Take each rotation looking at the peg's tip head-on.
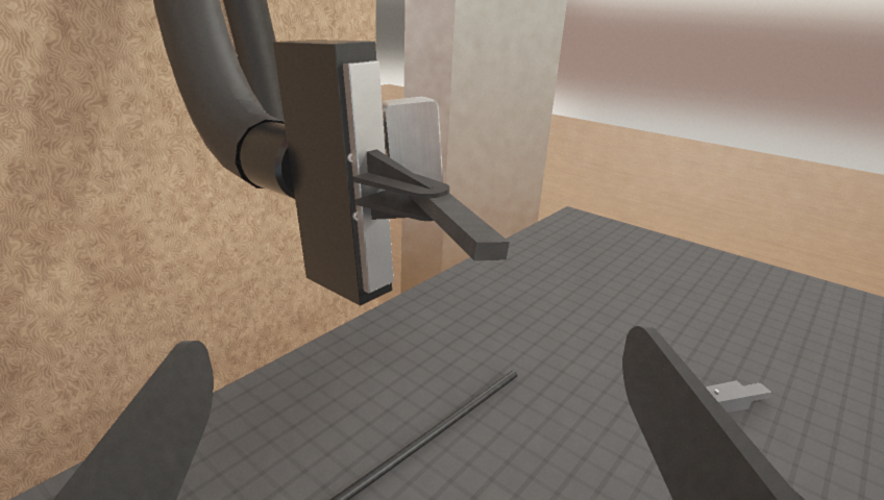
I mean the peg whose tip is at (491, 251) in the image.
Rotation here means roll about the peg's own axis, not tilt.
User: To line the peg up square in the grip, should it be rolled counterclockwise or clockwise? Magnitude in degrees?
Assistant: 9° counterclockwise
